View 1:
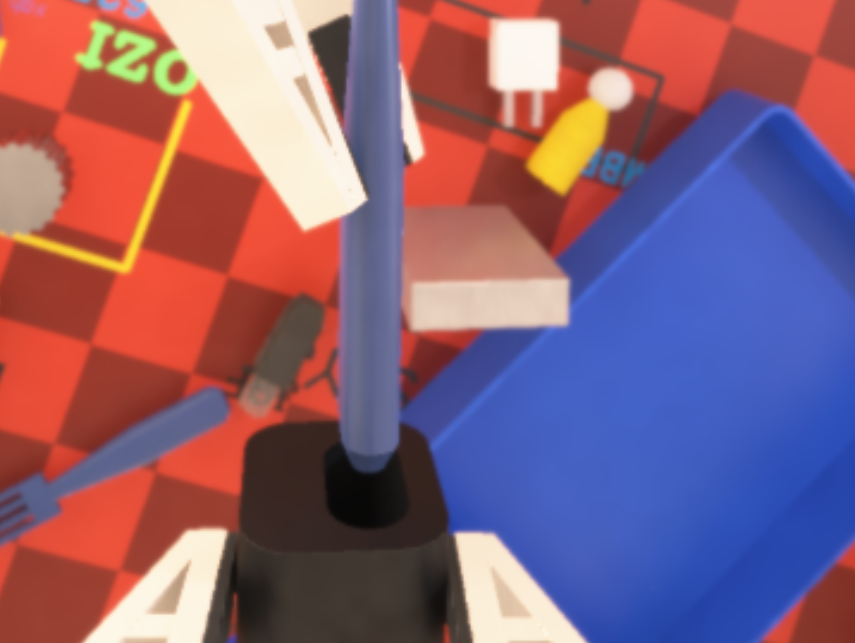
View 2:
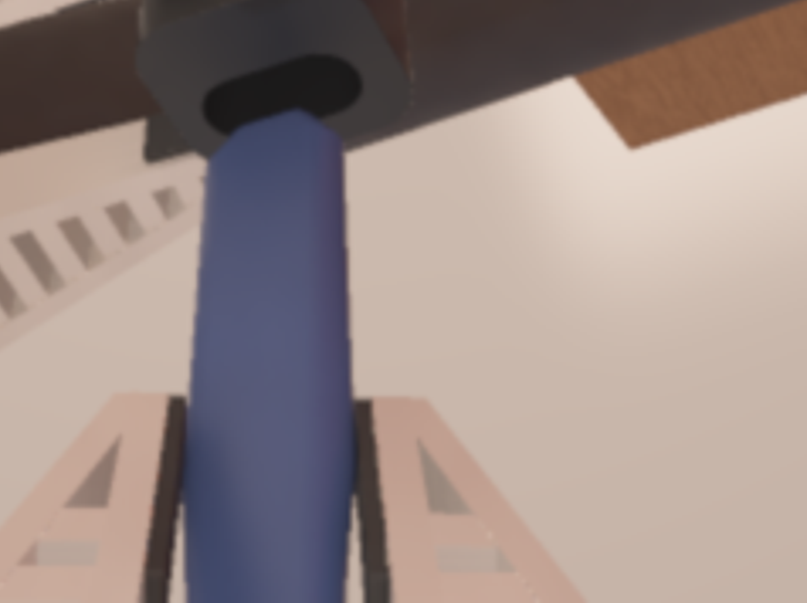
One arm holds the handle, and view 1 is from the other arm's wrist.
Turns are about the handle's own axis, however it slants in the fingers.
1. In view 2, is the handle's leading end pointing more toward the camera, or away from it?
away

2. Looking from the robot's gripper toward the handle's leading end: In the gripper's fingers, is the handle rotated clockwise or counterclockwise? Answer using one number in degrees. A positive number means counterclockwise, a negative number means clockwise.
25

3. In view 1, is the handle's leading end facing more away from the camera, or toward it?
away

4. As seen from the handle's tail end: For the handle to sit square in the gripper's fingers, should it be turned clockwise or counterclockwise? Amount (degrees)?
clockwise, 25°

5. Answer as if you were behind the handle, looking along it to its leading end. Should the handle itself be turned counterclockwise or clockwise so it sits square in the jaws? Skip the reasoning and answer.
clockwise
